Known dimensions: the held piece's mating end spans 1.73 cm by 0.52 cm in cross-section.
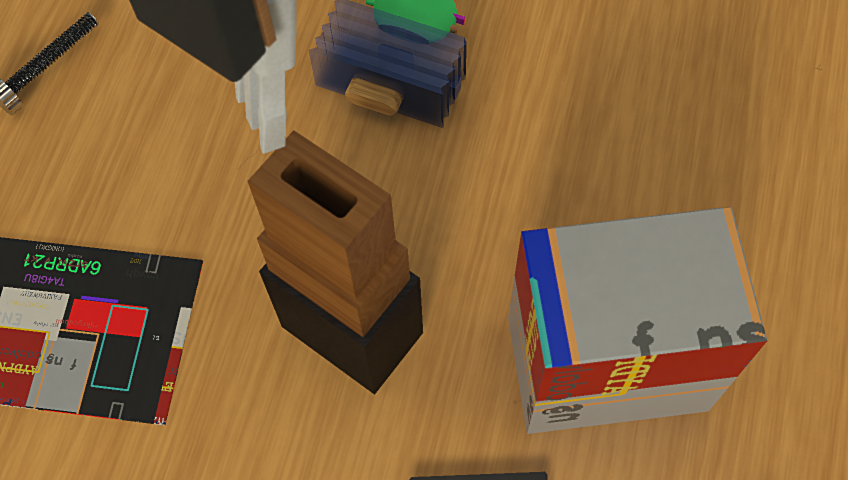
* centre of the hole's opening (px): (318, 187)
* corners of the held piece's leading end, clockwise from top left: (235, 97), (258, 90), (285, 146), (263, 153)
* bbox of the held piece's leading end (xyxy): [235, 90, 285, 153]
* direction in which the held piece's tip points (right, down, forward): [-0.11, 0.46, 0.88]
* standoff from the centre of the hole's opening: 18.9 mm
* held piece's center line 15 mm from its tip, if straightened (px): (248, 83)
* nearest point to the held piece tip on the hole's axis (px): (309, 147)
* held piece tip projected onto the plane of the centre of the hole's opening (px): (273, 163)
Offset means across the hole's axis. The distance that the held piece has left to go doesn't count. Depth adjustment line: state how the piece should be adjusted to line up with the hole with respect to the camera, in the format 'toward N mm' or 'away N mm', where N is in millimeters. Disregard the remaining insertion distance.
toward 9.2 mm
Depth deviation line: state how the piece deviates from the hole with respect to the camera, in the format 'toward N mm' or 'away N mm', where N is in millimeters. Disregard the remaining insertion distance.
away 9.2 mm
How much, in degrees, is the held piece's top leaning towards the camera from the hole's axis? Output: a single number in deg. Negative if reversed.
-1
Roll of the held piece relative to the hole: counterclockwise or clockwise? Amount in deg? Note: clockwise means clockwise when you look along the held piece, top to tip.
clockwise, 27°
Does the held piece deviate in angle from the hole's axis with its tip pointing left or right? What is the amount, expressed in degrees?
left, 8°
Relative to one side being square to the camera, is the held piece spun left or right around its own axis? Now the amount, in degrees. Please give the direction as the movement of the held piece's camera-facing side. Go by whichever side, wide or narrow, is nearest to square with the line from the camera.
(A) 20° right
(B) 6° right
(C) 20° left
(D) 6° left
A
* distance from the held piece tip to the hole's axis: 12.5 mm
